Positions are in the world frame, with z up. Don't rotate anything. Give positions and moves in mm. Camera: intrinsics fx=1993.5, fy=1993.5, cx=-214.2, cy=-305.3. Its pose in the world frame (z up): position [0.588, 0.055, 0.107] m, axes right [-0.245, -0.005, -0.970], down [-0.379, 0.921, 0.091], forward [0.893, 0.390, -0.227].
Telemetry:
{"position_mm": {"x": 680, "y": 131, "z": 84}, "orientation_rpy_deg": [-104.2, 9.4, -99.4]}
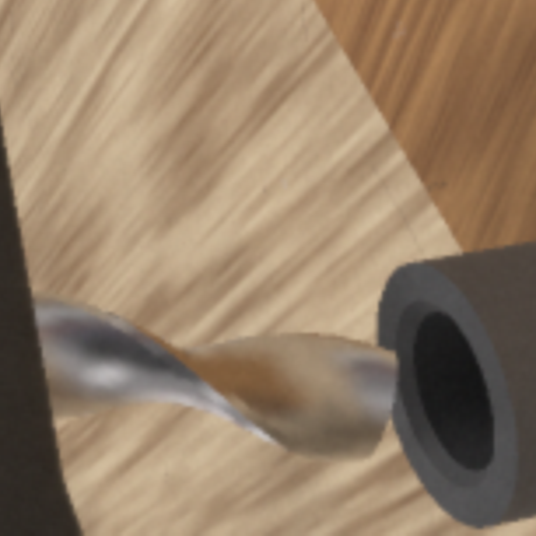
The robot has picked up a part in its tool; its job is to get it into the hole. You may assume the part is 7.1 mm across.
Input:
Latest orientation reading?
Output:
[-104.2, 9.4, -99.4]

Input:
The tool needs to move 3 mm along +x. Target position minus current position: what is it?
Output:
{"x": 3, "y": 0, "z": 0}

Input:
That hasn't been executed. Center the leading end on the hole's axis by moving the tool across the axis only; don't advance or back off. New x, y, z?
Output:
{"x": 679, "y": 130, "z": 84}
